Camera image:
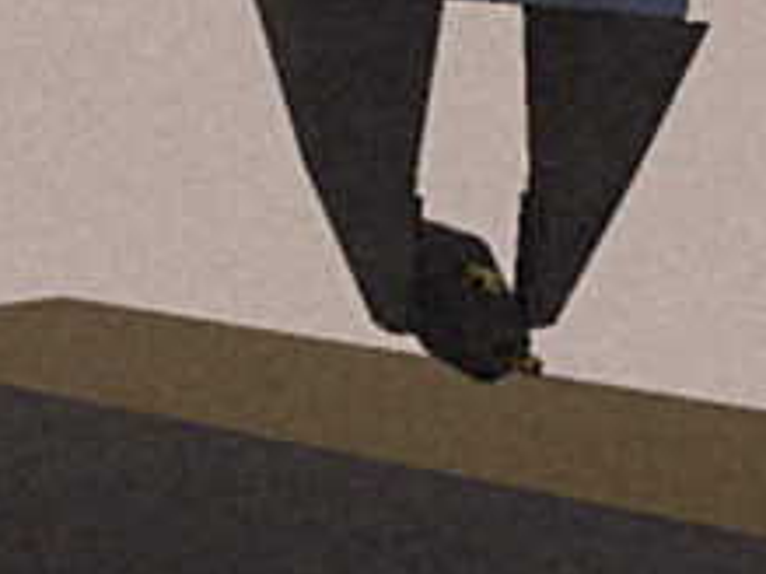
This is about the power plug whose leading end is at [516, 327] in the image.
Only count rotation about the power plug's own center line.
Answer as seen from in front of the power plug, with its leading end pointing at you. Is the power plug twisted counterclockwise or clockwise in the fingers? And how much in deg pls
29° counterclockwise
